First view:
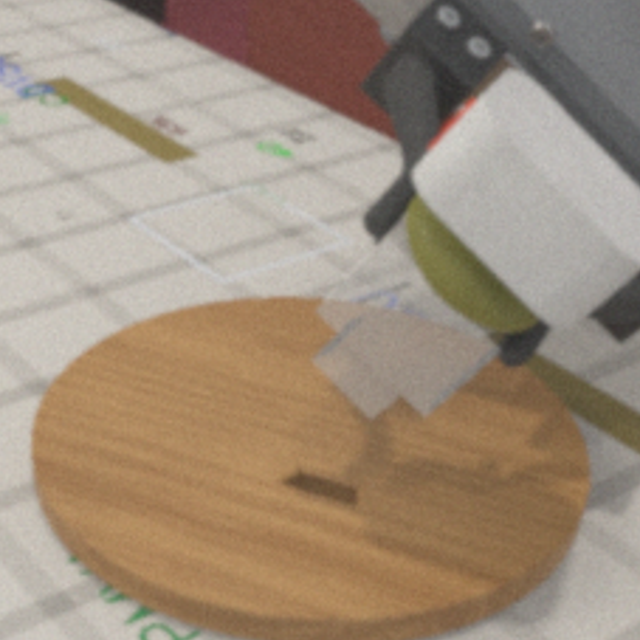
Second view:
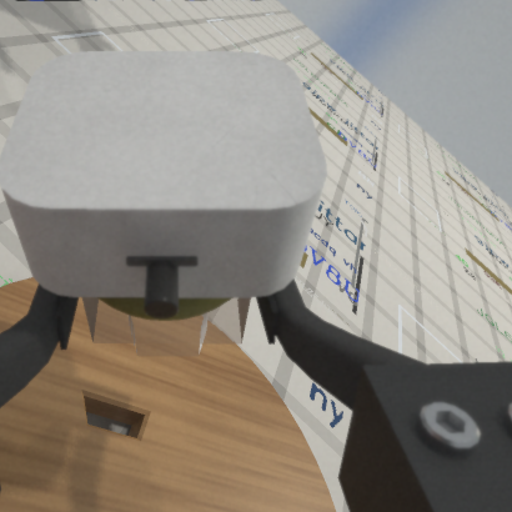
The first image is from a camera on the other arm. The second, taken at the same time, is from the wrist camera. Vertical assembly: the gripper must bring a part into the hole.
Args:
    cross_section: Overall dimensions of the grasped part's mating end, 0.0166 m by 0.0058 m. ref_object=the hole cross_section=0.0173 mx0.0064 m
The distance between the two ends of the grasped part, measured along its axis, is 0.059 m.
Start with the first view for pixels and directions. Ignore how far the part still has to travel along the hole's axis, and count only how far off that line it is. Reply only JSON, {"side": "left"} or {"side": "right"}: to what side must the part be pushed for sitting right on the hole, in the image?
{"side": "left"}
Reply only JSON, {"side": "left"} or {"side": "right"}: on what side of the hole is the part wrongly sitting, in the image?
{"side": "right"}
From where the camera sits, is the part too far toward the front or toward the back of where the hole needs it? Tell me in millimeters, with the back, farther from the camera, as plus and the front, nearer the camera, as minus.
-4.1 mm
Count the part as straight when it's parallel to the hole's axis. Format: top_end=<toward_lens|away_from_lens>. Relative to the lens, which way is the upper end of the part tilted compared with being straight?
top_end=toward_lens
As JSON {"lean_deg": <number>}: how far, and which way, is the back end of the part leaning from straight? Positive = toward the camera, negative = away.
{"lean_deg": 5}
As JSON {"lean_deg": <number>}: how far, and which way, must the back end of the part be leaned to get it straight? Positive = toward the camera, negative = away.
{"lean_deg": -5}
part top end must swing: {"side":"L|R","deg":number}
{"side":"L","deg":34}
